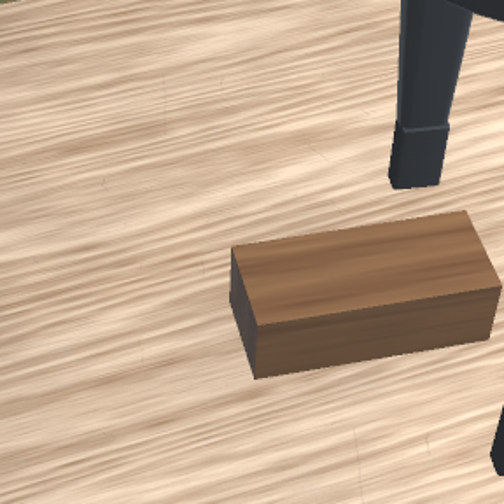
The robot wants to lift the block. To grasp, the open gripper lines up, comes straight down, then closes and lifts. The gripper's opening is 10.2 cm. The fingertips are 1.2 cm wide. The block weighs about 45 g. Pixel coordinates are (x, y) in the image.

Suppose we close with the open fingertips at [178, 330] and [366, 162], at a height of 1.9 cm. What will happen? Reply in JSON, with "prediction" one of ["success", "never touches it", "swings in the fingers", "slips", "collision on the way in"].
{"prediction": "slips"}
